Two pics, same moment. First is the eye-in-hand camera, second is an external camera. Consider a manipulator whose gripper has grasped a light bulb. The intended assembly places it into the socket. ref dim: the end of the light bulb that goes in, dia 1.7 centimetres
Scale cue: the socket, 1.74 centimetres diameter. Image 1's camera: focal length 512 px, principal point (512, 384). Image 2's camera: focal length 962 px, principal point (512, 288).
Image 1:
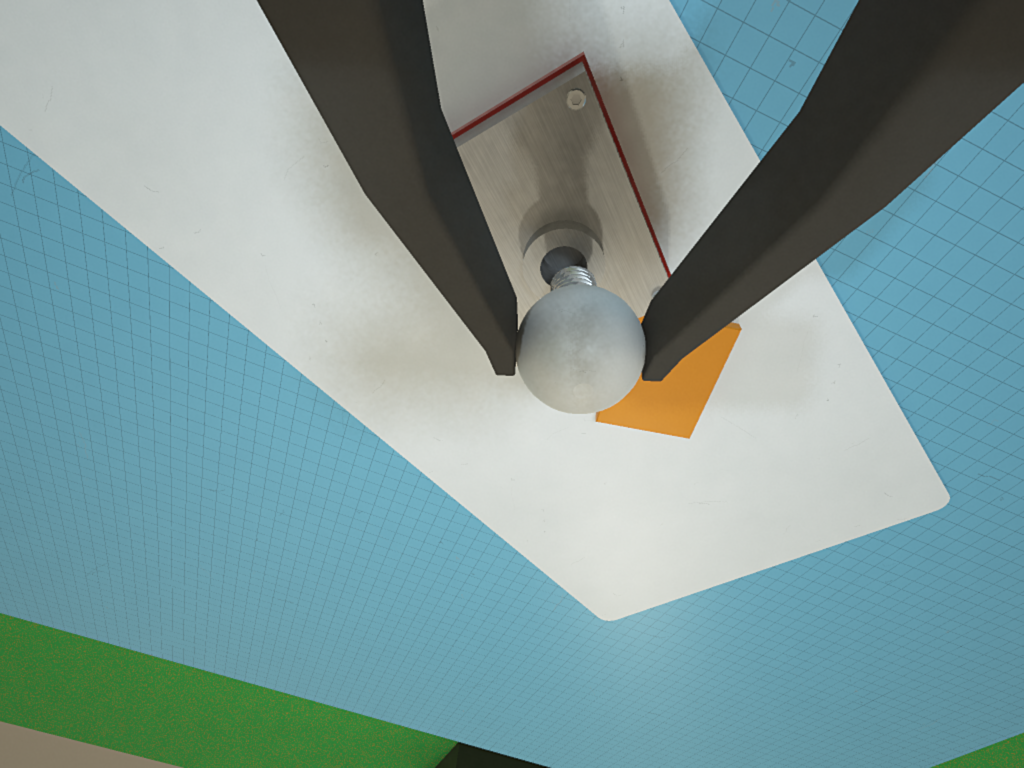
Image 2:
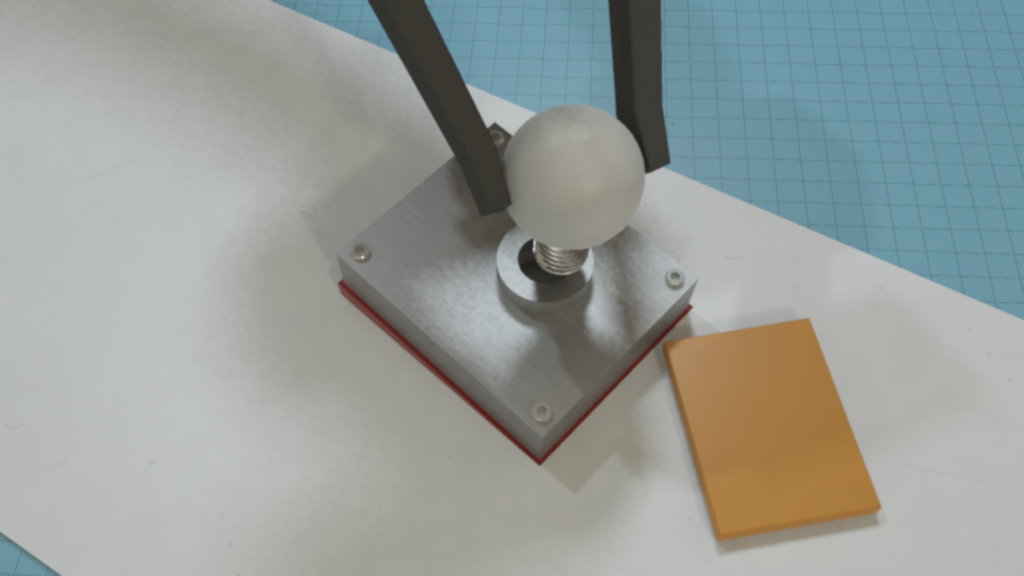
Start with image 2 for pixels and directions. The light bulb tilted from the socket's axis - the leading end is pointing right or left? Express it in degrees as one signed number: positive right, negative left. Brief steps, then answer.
Leading end at (560, 252)
50 mm back along its center line: (575, 153)
If it were straight, that would be at (572, 154)
The difference has a component of 3.0 px right
At about 3.86 px/mm, that's 3.0 / 3.86 = 0.8 mm
Its rear end leans asin(0.8 / 50) = 1° that way, so its leading end points left
Final answer: -1
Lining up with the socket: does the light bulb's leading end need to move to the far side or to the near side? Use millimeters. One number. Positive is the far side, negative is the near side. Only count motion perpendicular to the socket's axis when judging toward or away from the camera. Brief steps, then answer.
Image 2: leading end at (560, 252), socket at (545, 259)
Image 1: leading end at (573, 286), socket at (563, 268)
Let g be the gap along the axis, d the offset away from image 2's camera, and s the offset to the right in image 2
s ≈ 4.5 mm
In image 2 it looks 2.6 mm out along the axis: 0.5 g + 0.86 d - 0.01 s = 2.6
In image 1 it looks 6.5 mm out along the axis: 0.45 g - 0.78 d + 0.44 s = 6.5
Solving: g = 7.7 mm, d = -1.4 mm
Final answer: 1.4
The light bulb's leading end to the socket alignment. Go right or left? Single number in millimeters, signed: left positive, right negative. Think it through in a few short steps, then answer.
Leading end at (560, 252), socket at (545, 259)
Gap along the axis ≈ 7.6 mm
Pushed straight in, it lands at (559, 264)
Its miss has a component of 14.4 px right
Scale that way ≈ 3.21 px/mm
Offset = 14.4 / 3.21 = 4.5 mm
Final answer: 4.5
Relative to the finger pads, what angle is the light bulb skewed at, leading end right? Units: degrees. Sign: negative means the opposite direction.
-1
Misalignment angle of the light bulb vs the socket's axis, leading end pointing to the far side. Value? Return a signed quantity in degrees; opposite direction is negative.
0
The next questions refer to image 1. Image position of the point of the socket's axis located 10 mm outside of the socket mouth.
(564, 281)
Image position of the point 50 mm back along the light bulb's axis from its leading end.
(581, 371)
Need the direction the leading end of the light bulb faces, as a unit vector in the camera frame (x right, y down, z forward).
[0.05, -0.64, 0.77]
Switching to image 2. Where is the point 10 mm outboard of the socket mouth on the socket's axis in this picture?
(546, 242)
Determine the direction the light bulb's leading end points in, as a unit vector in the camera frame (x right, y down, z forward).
[-0.03, 0.48, 0.88]
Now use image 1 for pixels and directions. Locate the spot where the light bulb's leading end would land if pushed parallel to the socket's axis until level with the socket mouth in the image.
(572, 276)
